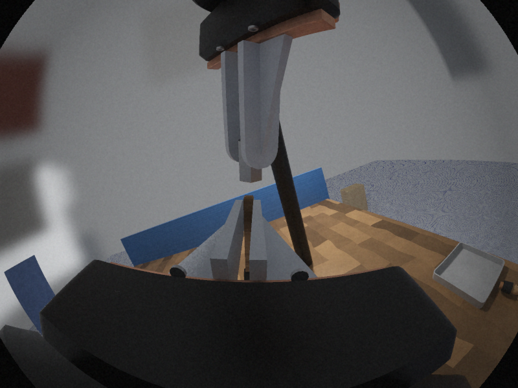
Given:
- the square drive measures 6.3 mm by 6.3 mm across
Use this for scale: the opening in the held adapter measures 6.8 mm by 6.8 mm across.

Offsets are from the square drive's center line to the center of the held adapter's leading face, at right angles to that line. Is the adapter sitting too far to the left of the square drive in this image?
No
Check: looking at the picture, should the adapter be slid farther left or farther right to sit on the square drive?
Farther left
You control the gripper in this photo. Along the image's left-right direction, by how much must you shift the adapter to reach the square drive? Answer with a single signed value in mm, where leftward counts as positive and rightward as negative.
+1.2 mm
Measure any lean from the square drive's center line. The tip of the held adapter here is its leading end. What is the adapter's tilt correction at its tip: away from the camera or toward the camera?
The tip needs 13° toward the camera.
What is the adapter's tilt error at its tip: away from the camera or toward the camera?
The tip is off by 13° away from the camera.
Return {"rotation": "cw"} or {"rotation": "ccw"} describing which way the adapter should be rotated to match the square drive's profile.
{"rotation": "ccw"}
